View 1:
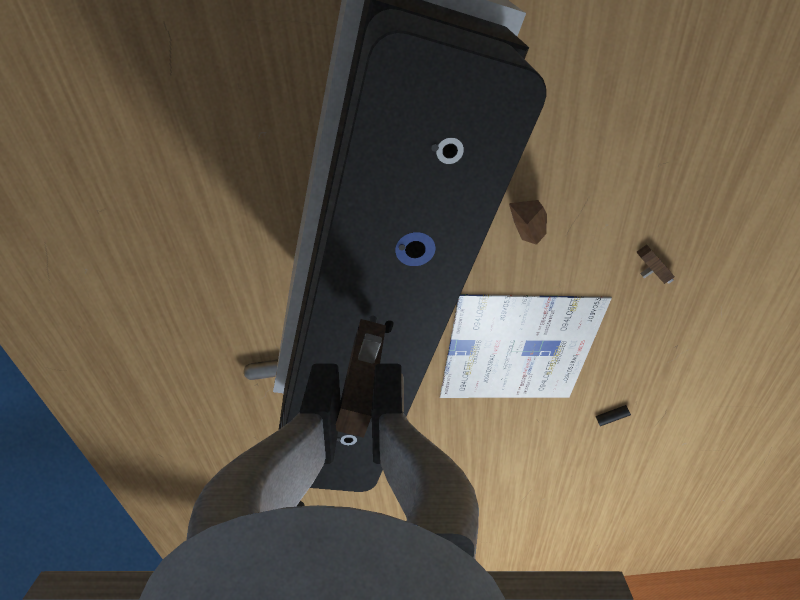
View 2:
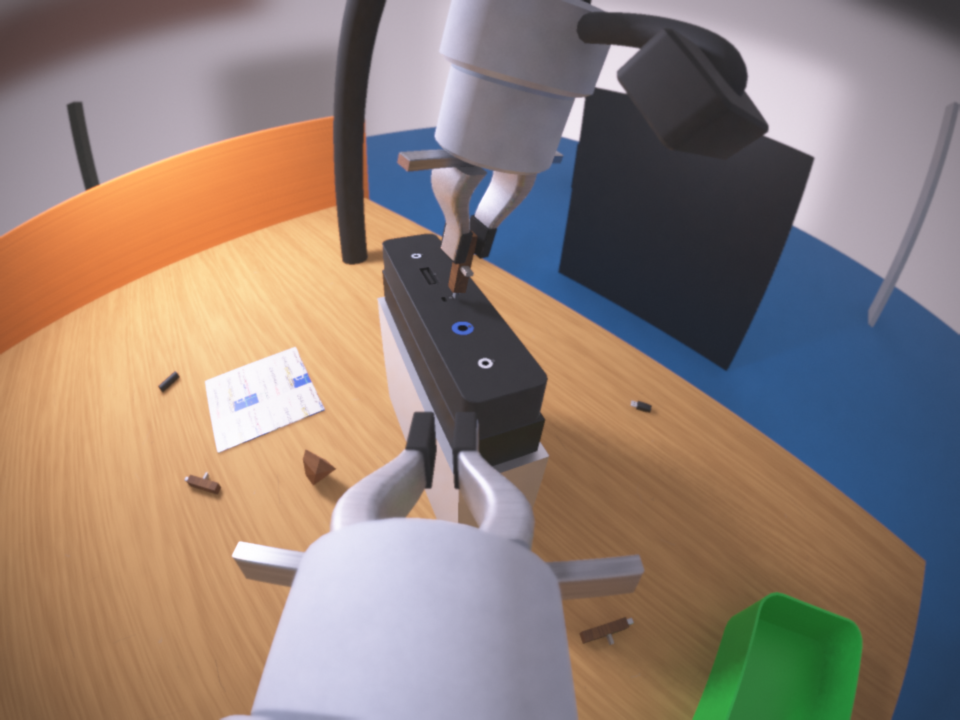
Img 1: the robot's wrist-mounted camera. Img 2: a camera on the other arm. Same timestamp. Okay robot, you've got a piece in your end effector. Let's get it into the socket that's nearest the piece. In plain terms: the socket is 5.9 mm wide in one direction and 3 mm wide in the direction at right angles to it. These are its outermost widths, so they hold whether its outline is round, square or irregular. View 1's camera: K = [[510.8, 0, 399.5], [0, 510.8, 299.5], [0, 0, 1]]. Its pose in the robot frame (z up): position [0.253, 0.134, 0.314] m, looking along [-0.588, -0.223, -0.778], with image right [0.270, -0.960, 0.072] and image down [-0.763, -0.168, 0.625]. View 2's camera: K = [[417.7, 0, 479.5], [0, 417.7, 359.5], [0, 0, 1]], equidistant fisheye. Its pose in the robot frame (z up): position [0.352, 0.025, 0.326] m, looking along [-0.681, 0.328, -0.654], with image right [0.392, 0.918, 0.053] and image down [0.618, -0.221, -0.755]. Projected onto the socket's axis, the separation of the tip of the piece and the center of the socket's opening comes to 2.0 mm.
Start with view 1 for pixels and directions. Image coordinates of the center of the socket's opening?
(388, 326)

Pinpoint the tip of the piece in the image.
(372, 321)

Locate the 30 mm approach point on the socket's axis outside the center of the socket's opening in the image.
(393, 394)

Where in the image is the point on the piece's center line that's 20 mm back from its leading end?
(364, 362)

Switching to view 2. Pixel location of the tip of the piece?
(455, 297)

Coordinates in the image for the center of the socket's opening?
(444, 299)

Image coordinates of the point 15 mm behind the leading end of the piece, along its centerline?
(459, 276)

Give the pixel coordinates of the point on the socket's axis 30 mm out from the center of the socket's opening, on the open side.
(444, 256)

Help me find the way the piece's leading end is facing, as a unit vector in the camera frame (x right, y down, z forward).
[-0.20, 0.78, 0.60]

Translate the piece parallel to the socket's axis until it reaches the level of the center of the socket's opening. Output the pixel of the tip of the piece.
(455, 299)

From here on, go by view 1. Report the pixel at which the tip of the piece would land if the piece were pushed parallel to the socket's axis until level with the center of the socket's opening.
(371, 317)

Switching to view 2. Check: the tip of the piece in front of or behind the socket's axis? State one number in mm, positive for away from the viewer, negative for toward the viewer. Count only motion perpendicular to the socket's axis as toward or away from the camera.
0

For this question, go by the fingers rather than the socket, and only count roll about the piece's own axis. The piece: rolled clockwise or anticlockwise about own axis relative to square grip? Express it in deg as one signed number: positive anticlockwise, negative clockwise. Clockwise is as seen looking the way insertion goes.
-16

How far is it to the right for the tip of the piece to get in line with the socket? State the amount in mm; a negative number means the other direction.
-7

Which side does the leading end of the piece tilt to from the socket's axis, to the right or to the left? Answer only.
Left

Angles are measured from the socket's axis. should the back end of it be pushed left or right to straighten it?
left

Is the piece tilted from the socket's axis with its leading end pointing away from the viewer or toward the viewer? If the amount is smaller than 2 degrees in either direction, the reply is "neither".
Toward
